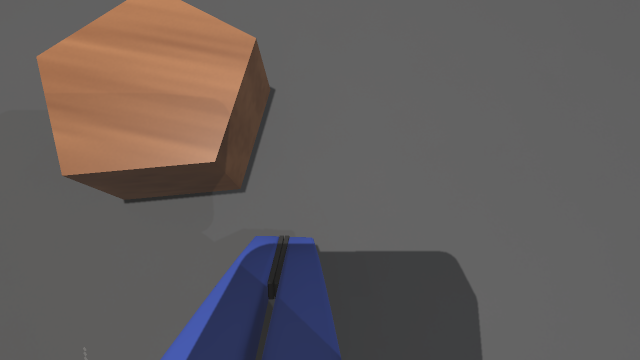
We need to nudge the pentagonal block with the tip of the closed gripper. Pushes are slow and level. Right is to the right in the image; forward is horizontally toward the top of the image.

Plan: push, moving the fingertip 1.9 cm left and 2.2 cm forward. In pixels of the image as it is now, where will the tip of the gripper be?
(216, 161)

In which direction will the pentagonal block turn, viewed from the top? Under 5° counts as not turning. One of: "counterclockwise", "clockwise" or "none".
none
